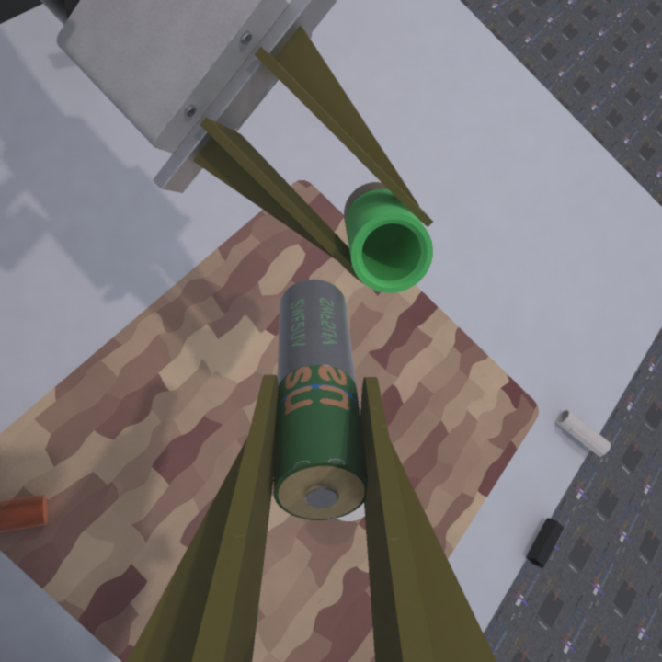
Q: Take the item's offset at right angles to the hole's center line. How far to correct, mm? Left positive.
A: -29.2 mm

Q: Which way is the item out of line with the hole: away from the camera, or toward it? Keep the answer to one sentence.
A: It is out of line away from the camera.

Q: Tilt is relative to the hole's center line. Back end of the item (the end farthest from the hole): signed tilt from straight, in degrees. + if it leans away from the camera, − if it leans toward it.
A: 14.7°

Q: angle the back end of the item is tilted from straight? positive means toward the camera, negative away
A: -14.7°

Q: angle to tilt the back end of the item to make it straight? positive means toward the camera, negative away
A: +14.7°
